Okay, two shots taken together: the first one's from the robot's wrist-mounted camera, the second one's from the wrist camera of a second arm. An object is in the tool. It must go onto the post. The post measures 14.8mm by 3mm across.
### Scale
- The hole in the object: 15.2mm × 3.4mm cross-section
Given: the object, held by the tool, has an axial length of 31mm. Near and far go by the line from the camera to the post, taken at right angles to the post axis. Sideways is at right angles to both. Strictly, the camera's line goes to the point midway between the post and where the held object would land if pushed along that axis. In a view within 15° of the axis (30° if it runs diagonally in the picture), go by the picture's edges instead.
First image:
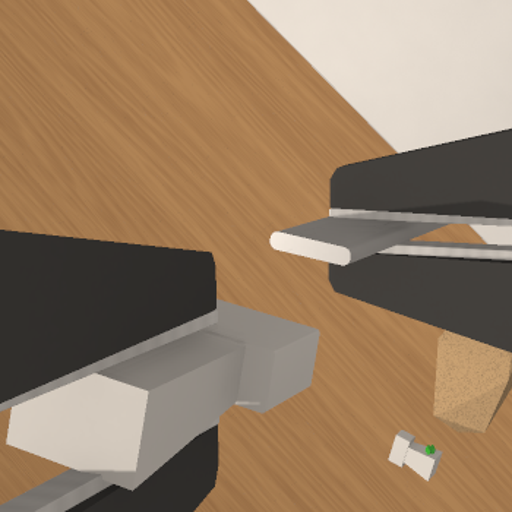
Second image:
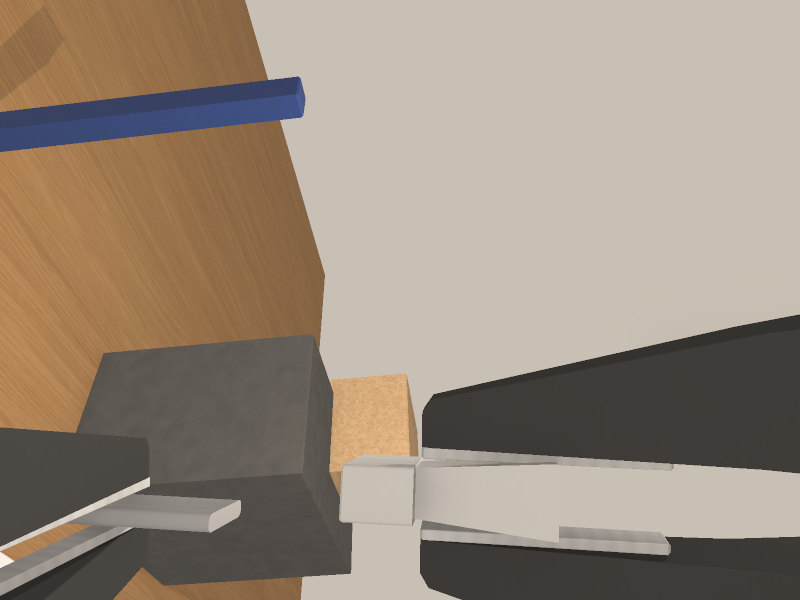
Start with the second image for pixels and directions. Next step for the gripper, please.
Move the object 6 mm toward the bottom of the picture and 7 mm to the far side. Then guide it straight on.
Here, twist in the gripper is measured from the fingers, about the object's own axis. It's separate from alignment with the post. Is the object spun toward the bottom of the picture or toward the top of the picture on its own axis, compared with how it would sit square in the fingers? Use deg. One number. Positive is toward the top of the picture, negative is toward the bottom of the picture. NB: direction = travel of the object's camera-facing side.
12
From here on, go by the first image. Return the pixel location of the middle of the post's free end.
[309, 248]
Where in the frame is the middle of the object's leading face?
[253, 338]
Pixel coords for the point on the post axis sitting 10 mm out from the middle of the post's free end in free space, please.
[274, 260]
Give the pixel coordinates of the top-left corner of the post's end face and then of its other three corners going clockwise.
[271, 230], [351, 248], [348, 267], [269, 248]
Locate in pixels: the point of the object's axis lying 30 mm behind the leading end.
[84, 414]
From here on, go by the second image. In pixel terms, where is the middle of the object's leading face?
[351, 484]
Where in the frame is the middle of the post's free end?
[225, 515]
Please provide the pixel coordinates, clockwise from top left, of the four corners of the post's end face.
[209, 514], [241, 498], [240, 515], [208, 534]
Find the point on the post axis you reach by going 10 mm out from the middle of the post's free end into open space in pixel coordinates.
[282, 518]
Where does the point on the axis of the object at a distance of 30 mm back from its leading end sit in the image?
[543, 494]
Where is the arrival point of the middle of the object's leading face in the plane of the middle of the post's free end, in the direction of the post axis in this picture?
[214, 477]
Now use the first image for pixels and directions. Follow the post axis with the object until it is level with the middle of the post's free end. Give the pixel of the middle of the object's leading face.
[338, 300]
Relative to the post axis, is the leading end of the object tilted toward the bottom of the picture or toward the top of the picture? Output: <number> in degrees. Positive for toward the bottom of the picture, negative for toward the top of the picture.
0
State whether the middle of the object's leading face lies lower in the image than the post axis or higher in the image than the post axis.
Lower
